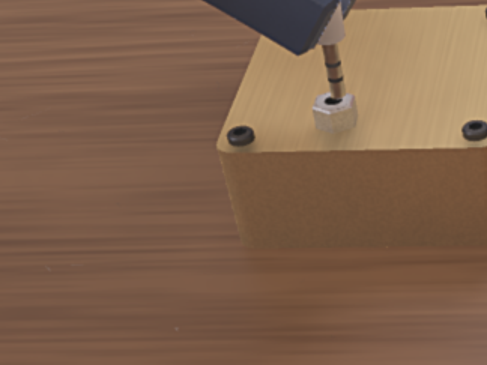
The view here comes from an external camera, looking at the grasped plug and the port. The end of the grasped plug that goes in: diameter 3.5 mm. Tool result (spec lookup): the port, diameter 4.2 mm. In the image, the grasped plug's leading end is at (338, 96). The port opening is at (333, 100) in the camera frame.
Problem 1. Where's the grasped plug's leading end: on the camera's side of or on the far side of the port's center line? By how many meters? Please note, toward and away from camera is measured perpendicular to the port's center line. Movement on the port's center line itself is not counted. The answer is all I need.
0.002 m to the camera's side
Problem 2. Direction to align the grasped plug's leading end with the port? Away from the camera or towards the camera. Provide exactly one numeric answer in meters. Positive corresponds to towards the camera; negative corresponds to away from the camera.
-0.002
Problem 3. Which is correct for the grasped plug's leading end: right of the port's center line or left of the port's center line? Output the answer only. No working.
right
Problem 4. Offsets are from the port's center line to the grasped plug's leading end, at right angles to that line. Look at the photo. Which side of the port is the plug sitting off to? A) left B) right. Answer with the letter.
B
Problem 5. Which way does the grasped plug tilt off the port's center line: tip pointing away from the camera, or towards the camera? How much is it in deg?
0 deg
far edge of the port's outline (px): (332, 96)
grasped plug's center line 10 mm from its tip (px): (331, 54)
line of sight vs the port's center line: 62 deg
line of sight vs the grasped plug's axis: 62 deg
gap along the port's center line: 0.002 m
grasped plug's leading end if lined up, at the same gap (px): (332, 93)
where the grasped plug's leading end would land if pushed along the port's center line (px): (340, 104)
